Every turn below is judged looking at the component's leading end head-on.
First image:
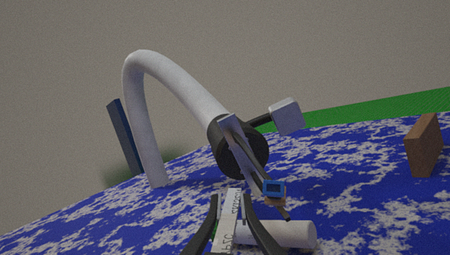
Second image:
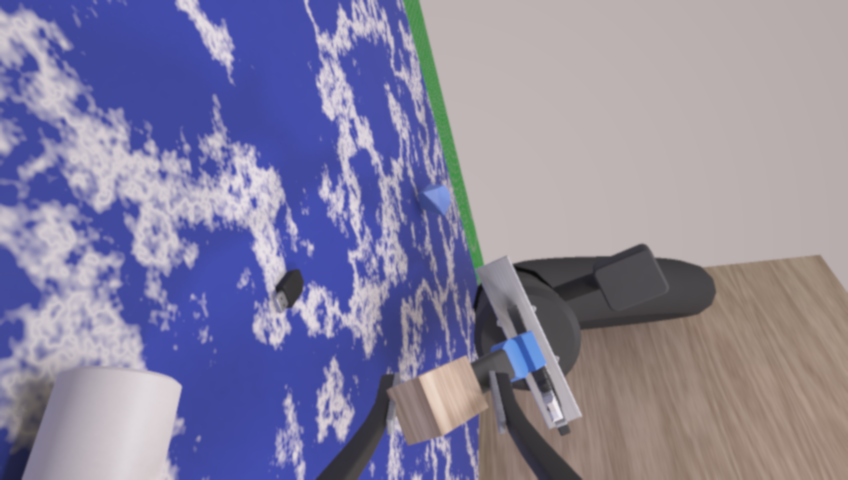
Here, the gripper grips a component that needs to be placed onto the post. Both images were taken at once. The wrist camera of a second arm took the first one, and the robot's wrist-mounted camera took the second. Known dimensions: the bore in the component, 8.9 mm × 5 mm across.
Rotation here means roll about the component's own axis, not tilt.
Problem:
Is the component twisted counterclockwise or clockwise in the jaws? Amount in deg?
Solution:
clockwise, 28 degrees

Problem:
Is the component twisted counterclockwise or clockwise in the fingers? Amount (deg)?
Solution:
clockwise, 28 degrees

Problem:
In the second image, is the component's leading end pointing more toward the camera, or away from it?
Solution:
away
